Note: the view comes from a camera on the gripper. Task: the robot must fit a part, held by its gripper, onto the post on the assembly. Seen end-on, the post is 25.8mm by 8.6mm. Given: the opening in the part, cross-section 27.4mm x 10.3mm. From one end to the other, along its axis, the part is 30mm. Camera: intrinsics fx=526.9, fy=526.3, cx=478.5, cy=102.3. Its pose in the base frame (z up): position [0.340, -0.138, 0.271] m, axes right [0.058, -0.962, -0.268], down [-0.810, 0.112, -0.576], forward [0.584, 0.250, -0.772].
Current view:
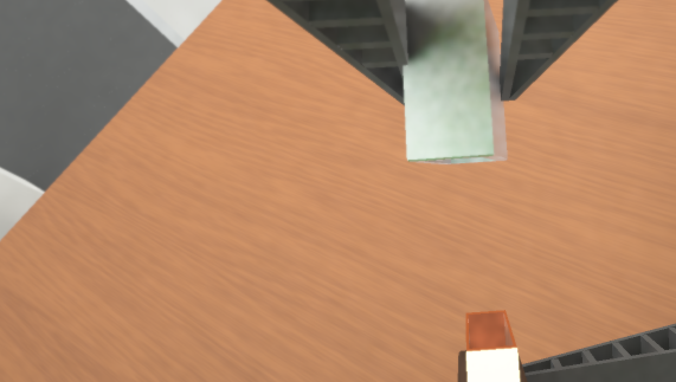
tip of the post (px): [488, 328]
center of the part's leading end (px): [464, 161]
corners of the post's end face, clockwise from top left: [465, 312], [505, 310], [517, 348], [466, 352]
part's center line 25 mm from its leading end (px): [457, 37]
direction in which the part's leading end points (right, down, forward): [0.06, 0.99, -0.14]
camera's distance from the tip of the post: 11.0 cm
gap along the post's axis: 32.1 mm
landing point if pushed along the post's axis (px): [474, 332]

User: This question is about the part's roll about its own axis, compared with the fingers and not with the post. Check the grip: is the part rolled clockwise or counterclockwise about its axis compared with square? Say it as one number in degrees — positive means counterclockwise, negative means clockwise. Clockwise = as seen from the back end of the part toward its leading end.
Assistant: -9

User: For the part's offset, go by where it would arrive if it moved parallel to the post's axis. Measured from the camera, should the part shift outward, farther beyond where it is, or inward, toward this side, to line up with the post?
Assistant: Outward

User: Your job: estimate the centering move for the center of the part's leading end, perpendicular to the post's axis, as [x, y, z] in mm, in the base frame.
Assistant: [1.2, -2.0, -2.3]

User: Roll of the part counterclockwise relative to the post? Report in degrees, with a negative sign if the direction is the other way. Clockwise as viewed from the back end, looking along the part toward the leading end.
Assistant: -9

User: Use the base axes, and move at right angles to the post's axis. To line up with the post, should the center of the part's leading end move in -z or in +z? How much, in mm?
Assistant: -z, 2.3 mm

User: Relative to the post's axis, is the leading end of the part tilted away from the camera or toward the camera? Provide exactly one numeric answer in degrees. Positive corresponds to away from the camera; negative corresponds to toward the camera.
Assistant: 0

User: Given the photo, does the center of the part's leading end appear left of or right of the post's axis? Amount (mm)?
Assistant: left, 2.6 mm

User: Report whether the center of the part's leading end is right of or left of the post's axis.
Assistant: left

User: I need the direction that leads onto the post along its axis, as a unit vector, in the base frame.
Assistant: [-0.88, 0.02, -0.48]

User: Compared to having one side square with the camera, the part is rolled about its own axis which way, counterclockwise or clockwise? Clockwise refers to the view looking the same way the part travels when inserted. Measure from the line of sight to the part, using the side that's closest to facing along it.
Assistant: clockwise

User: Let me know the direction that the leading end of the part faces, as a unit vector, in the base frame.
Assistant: [-0.88, 0.02, -0.48]

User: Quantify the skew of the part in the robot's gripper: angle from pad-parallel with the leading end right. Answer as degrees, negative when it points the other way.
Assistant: 0
